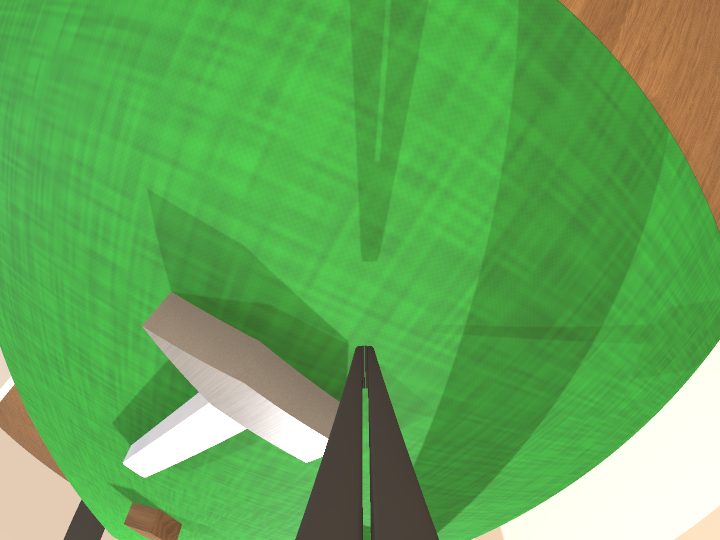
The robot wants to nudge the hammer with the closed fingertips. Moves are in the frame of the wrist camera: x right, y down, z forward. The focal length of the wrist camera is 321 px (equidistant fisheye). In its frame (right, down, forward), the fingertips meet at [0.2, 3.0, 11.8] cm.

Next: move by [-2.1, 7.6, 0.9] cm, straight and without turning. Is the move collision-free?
Yes

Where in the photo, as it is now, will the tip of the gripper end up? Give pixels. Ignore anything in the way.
[319, 491]

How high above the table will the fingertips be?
4.4 cm

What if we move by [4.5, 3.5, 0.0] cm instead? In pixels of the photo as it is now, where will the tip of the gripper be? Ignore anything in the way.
[472, 425]
